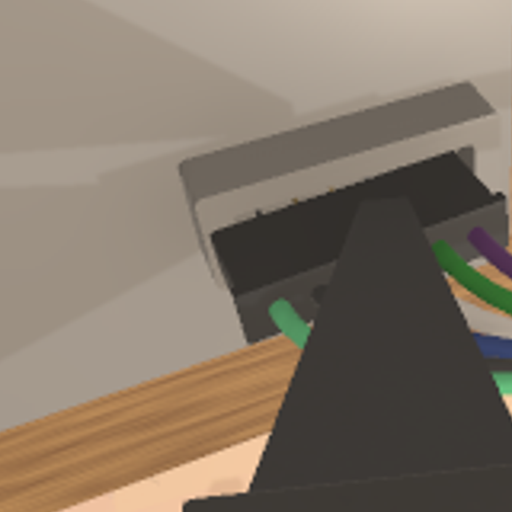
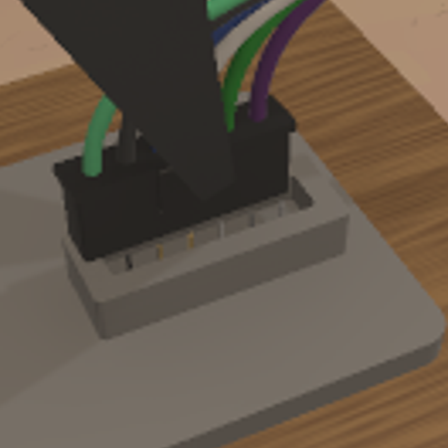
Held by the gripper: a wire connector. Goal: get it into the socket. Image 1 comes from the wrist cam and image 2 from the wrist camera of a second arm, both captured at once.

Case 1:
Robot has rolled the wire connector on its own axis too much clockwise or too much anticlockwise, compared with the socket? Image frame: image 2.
anticlockwise
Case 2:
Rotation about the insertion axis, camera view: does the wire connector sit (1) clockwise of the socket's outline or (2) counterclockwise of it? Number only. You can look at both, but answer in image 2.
2
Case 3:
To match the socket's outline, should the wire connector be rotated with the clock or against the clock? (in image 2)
with
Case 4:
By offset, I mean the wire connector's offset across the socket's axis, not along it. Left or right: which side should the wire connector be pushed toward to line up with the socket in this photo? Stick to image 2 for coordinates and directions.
right
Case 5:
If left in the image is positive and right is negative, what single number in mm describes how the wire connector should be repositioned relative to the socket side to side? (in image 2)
-4.5 mm
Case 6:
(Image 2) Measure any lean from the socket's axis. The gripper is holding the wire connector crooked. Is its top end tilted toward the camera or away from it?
away
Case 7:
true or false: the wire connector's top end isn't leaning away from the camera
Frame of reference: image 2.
false
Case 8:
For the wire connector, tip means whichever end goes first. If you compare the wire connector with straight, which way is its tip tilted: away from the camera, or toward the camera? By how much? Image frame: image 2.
Toward the camera, 3.3 degrees
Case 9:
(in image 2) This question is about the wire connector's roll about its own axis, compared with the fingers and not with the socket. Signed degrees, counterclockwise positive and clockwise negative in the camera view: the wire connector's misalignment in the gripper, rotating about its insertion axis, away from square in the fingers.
1.5°
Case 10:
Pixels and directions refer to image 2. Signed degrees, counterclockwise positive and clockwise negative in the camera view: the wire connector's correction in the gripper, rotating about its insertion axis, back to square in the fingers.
-1.5°
